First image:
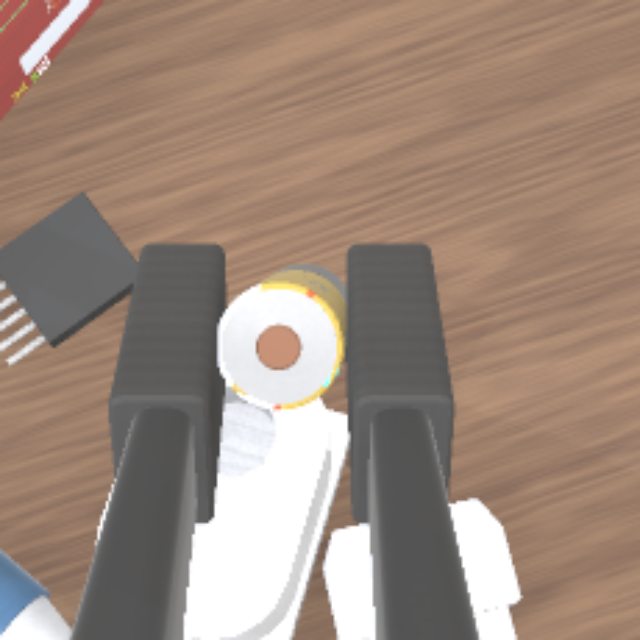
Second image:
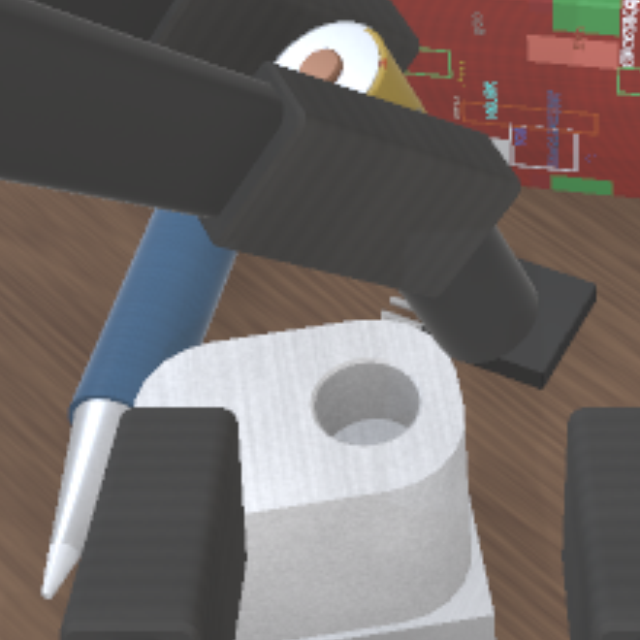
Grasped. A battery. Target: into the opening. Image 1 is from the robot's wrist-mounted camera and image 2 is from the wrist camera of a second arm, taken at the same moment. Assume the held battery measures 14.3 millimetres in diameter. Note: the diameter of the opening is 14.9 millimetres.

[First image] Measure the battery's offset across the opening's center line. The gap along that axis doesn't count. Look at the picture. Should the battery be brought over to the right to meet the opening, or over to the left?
left
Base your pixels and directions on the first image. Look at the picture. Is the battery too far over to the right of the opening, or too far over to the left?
right
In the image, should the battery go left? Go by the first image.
Yes
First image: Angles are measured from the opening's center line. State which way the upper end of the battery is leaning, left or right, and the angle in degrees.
Left, 2 degrees
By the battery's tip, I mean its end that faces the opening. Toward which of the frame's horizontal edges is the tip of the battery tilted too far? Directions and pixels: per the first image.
Toward the top edge
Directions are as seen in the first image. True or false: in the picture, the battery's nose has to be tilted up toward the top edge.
False
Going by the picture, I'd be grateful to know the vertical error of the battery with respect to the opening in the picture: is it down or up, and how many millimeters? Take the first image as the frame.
Up, 12.9 mm
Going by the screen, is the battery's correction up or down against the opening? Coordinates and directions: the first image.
The correction is down on the screen.
